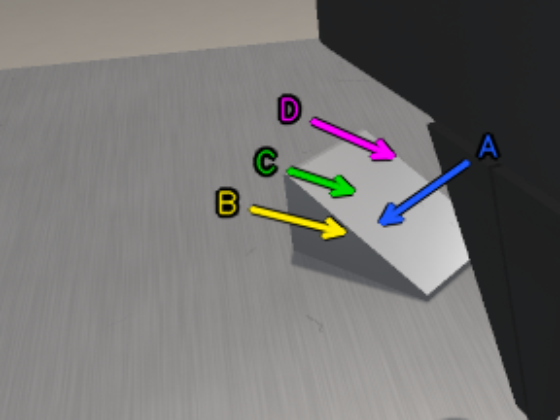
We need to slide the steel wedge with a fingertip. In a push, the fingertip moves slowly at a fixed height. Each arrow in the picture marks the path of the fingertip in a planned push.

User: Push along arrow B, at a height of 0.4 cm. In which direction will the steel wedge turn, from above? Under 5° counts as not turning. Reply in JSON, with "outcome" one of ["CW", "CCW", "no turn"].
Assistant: {"outcome": "CCW"}
